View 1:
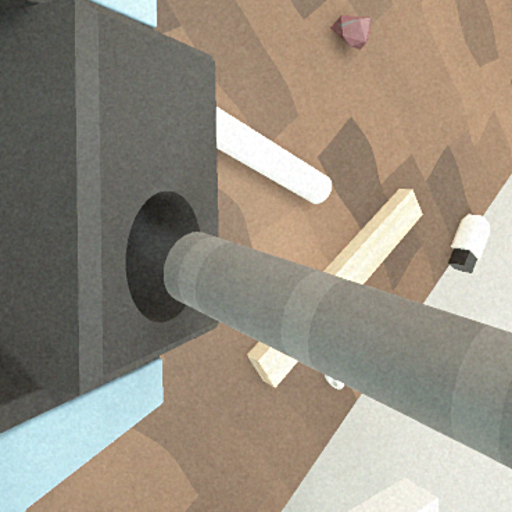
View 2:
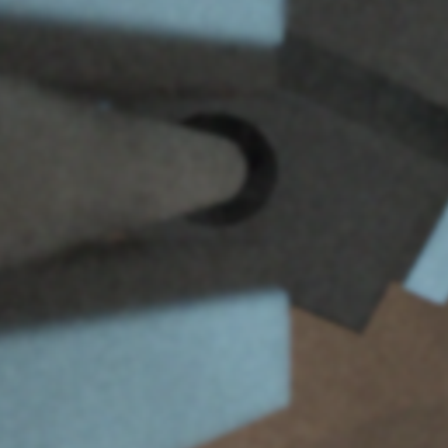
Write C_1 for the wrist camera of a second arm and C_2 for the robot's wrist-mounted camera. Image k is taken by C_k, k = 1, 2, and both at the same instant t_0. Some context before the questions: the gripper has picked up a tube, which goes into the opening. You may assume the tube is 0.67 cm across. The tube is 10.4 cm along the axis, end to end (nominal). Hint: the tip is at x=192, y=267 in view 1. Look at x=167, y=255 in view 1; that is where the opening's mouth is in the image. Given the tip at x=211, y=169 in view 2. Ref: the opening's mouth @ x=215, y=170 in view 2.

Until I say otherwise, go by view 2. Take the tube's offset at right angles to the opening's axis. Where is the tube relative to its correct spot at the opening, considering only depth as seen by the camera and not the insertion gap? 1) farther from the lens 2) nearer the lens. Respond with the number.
2
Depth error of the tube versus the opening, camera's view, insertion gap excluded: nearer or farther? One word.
nearer
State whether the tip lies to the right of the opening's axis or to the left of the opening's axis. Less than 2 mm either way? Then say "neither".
neither
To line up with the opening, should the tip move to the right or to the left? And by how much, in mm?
0 mm
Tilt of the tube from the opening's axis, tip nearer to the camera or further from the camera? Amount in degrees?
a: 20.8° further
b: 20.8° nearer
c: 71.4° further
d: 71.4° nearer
a
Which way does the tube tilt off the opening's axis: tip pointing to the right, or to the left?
right
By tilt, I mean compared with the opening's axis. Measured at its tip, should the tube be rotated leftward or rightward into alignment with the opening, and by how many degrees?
Leftward, 5.0°
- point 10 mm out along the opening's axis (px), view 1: x=257, y=260
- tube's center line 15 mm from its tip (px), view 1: x=318, y=318
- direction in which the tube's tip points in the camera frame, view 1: [-0.68, -0.13, 0.73]
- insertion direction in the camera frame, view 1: [-0.89, 0.03, 0.46]
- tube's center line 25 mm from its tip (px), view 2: x=183, y=170
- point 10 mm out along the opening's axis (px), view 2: x=206, y=207
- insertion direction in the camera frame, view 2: [-0.10, -0.37, 0.92]
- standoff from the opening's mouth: 4 mm
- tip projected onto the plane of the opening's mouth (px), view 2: x=215, y=156
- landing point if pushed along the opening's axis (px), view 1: x=159, y=264
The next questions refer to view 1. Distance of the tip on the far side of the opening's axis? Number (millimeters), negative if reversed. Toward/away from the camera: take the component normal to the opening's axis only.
-1
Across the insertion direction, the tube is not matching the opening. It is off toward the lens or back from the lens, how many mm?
Toward the lens, 1 mm.
